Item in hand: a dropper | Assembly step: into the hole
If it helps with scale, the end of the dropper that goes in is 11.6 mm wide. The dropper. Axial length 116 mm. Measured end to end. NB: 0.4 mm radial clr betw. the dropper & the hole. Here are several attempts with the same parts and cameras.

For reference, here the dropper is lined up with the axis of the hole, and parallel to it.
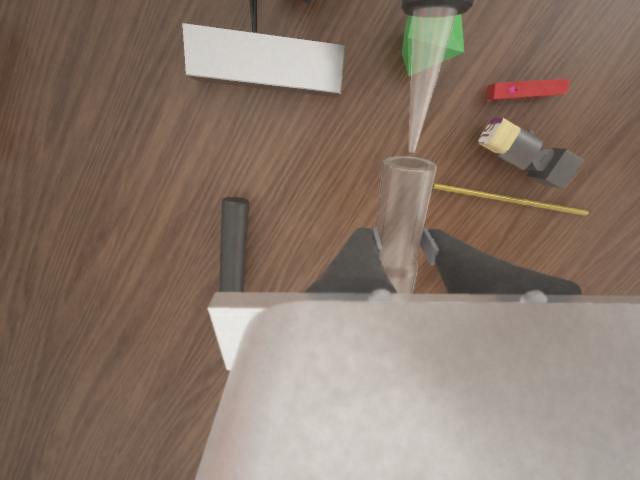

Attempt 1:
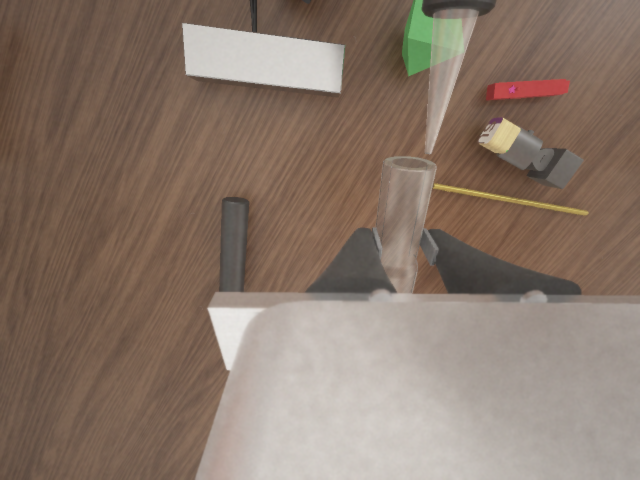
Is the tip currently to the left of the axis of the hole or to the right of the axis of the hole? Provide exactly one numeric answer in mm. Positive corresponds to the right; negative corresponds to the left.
5.5
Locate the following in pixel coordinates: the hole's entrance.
(409, 162)

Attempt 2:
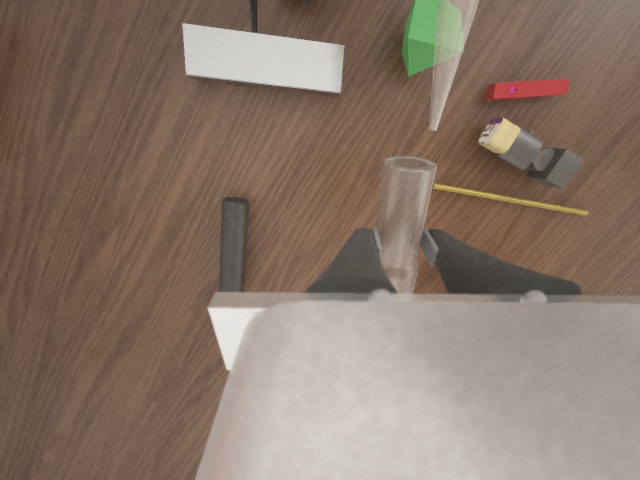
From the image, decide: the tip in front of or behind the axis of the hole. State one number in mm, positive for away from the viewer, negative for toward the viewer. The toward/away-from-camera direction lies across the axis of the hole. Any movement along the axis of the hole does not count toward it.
-0.6
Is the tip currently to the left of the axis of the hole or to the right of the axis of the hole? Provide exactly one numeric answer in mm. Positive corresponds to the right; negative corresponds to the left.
5.5
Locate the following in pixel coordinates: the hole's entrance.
(409, 162)

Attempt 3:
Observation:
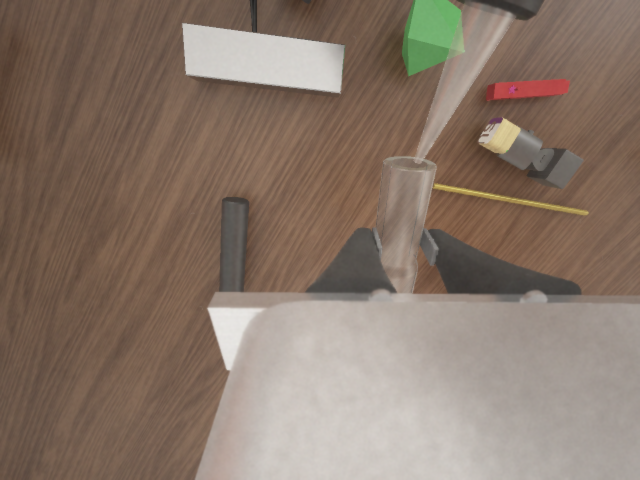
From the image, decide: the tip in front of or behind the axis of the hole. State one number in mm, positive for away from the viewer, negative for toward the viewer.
-10.1
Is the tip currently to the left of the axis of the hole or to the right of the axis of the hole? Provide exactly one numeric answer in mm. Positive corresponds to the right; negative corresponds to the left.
2.3
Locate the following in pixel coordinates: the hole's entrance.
(409, 162)
